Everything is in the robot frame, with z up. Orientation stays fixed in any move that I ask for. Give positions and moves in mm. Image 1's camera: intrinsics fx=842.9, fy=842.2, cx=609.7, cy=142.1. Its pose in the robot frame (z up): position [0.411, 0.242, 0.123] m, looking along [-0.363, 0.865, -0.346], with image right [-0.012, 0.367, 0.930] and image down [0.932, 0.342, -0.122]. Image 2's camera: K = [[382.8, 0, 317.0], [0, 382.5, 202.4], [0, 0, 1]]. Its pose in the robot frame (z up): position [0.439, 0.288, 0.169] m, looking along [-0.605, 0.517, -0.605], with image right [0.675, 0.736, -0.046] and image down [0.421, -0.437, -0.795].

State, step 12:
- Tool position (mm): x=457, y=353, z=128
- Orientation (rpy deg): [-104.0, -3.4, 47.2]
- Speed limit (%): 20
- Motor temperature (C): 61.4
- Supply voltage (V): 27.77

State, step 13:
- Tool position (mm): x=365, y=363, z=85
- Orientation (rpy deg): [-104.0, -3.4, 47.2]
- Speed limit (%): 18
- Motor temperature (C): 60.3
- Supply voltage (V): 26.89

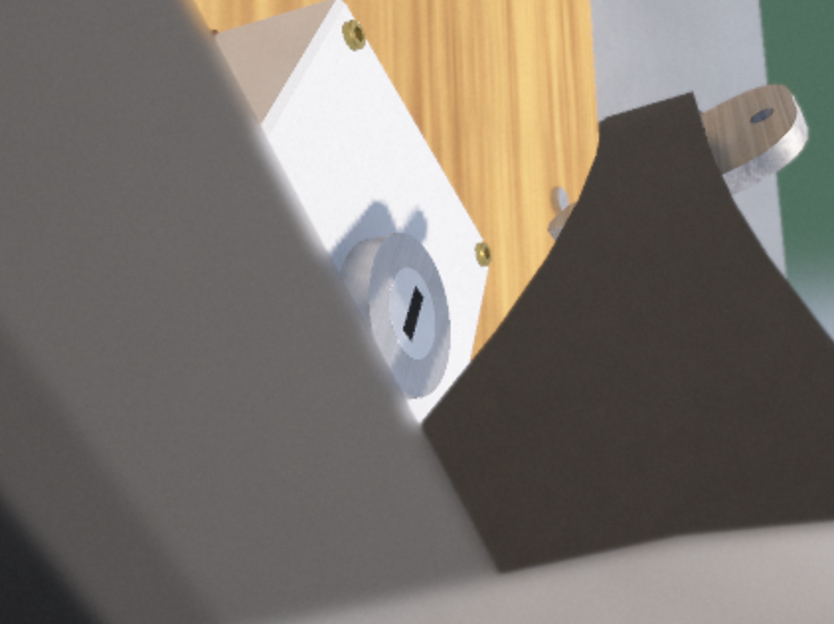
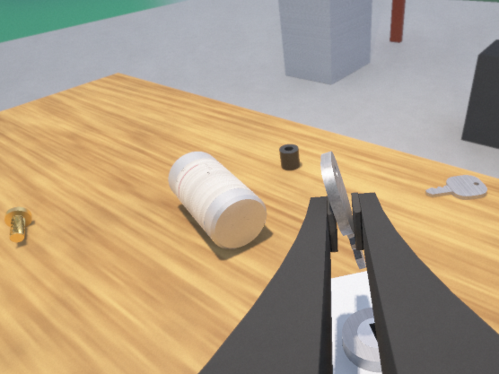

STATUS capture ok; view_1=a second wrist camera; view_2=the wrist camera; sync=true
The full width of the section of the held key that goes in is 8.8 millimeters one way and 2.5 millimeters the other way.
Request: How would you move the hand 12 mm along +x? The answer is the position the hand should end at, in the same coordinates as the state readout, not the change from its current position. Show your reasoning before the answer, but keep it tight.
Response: Now at x=365, y=363, z=85
Move by x=12, y=0, z=0
x: 365 + 12 = 377
y: 363 + 0 = 363
z: 85 + 0 = 85
=> x=377, y=363, z=85

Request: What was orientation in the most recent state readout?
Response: [-104.0, -3.4, 47.2]

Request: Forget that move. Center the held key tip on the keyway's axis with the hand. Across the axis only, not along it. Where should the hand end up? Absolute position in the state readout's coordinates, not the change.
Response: x=374, y=360, z=87

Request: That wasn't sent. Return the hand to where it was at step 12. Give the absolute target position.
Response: x=457, y=353, z=128
